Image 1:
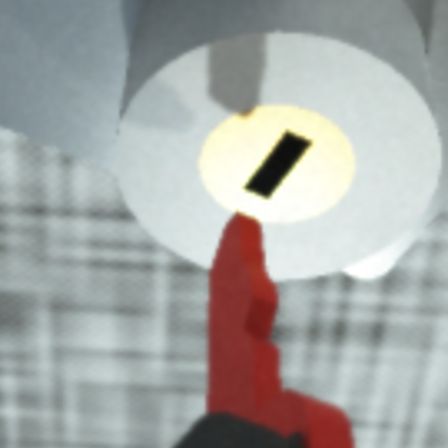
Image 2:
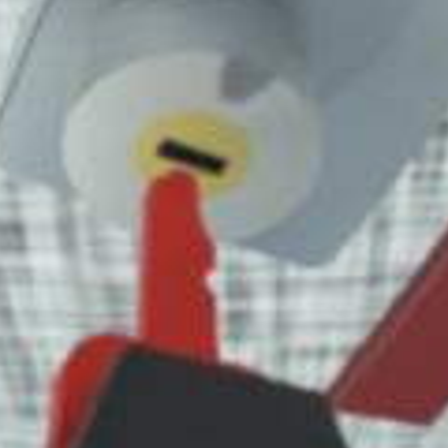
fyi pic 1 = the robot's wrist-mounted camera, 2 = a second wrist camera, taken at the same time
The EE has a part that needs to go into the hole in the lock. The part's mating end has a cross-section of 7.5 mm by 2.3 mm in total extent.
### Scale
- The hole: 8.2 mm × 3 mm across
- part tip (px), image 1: (242, 222)
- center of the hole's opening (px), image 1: (277, 165)
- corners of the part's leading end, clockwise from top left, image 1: (236, 209), (260, 218), (247, 235), (223, 226)
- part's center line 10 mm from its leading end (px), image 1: (243, 312)
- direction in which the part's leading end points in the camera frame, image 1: [-0.02, -0.57, 0.82]
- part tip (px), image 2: (181, 177)
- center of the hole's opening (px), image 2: (192, 157)
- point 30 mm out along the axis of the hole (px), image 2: (188, 378)
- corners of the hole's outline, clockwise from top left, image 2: (163, 136), (231, 159), (220, 177), (153, 155)
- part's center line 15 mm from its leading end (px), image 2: (179, 289)
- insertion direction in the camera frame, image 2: [0.01, -0.57, 0.82]
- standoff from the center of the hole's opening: 6.4 mm
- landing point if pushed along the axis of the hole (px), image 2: (182, 137)
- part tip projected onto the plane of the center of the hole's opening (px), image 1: (243, 171)

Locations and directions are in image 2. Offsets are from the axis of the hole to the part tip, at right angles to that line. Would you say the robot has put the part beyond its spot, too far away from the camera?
No

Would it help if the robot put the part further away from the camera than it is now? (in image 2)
Yes

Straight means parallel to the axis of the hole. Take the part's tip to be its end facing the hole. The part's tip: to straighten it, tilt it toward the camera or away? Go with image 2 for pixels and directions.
Away, by 2°.

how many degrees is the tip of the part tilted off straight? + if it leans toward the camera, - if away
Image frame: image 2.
+2°

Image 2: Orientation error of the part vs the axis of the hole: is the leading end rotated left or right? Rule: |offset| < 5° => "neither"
neither

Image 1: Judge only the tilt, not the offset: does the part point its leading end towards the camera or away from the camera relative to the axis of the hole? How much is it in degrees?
0°

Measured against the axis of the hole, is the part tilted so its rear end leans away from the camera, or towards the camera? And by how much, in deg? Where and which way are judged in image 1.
0°
